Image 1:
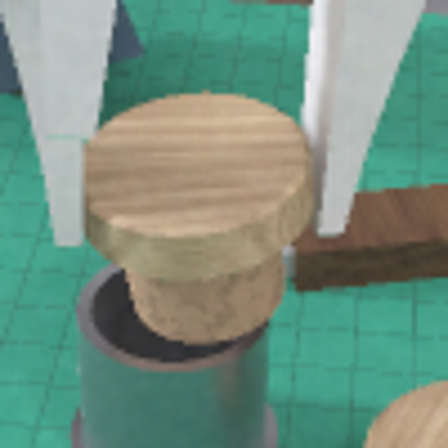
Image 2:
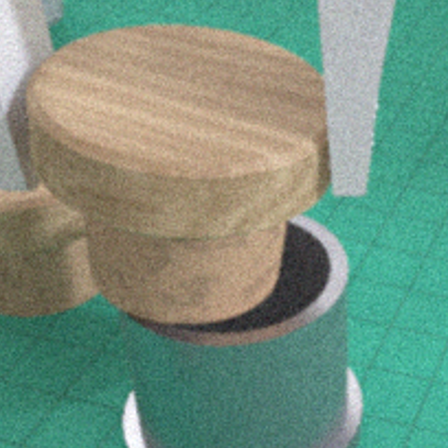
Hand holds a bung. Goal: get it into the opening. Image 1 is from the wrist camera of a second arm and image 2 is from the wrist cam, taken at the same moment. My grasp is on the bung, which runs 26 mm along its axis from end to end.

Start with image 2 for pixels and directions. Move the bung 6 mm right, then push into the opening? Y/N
No. Tilt the bung's rear end 6° left, pivoting on its lower end. Then make that move, and slide it straight in.
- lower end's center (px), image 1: (208, 291)
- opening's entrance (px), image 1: (173, 307)
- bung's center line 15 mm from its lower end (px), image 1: (198, 215)
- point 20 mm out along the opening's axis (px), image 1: (173, 202)
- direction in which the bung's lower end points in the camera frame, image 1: [0.09, 0.78, 0.62]
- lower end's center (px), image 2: (186, 264)
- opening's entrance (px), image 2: (233, 269)
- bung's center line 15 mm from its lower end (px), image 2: (188, 168)
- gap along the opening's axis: 1 mm
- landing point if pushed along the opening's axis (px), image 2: (187, 273)
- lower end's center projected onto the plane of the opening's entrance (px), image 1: (208, 298)
